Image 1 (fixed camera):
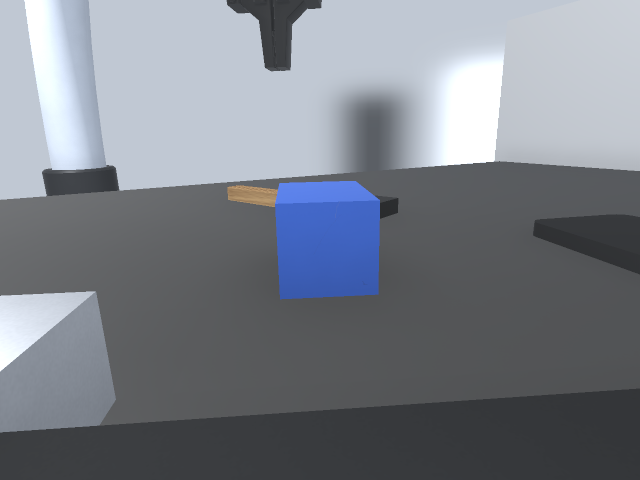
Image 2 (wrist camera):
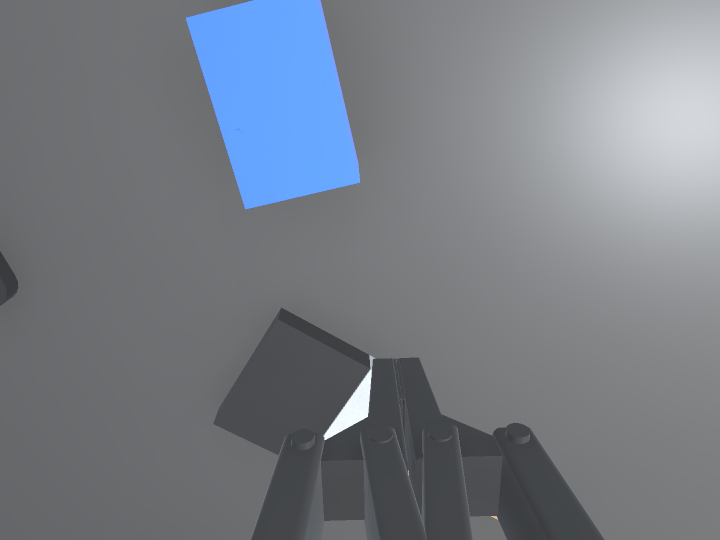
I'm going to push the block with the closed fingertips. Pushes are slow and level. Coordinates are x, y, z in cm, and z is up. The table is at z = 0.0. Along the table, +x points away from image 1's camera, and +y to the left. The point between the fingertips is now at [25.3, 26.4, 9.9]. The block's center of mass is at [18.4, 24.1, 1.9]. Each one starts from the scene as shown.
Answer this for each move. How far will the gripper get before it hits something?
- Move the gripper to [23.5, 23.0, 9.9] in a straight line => All the way
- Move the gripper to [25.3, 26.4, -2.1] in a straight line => About 9.9 cm
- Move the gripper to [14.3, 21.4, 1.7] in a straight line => About 10.7 cm
